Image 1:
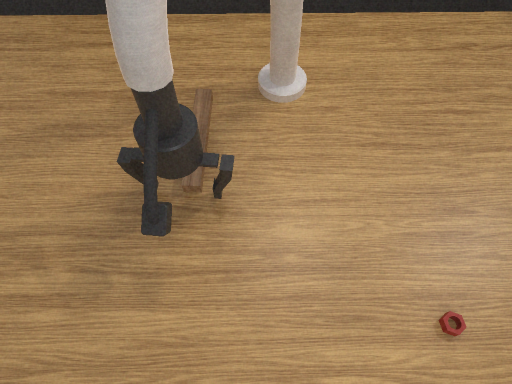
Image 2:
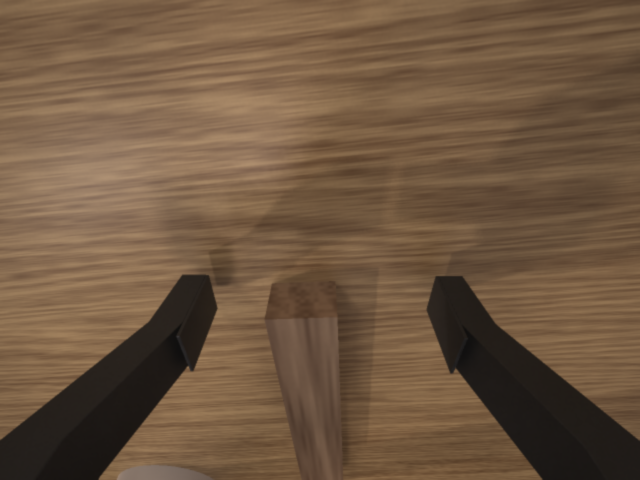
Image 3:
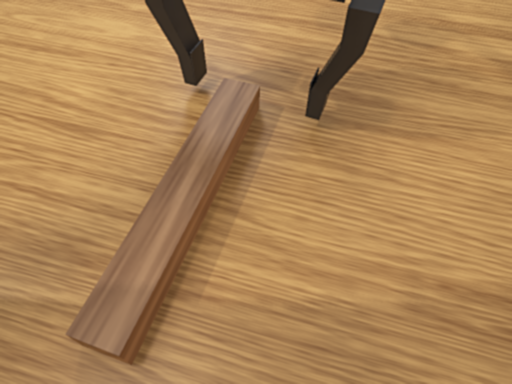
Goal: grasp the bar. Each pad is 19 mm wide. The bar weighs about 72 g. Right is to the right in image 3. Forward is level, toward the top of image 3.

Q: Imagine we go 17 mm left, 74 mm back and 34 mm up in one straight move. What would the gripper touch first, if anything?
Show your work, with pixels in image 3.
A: Path of the gripper's tip: (253, 93) to (224, 130)
Height above the table: 10 mm to 44 mm
Nothing is in the way.
Answer: Nothing
